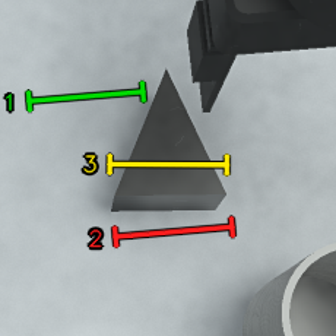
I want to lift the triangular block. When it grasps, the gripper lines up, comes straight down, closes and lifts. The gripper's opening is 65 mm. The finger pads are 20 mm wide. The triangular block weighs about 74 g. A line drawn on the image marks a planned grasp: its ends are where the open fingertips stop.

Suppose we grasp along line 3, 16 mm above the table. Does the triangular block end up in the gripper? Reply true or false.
true
